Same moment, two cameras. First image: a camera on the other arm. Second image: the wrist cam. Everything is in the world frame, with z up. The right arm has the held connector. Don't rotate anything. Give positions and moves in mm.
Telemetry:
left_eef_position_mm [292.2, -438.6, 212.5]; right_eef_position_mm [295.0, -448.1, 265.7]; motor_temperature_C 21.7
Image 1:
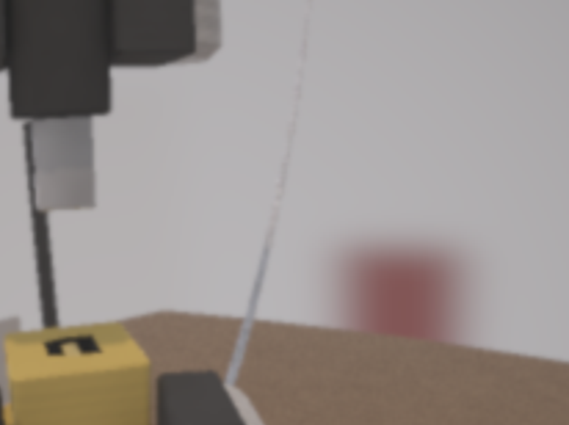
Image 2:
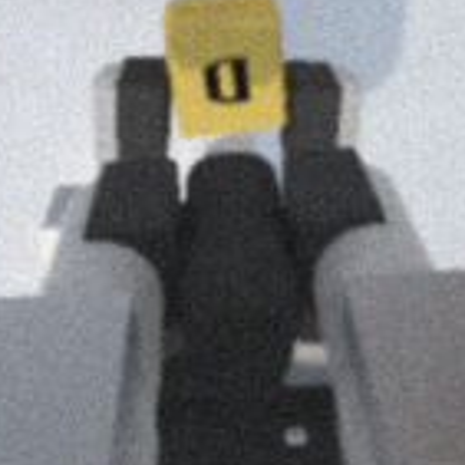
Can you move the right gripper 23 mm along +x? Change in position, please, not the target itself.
[23.0, 0.0, 0.0]
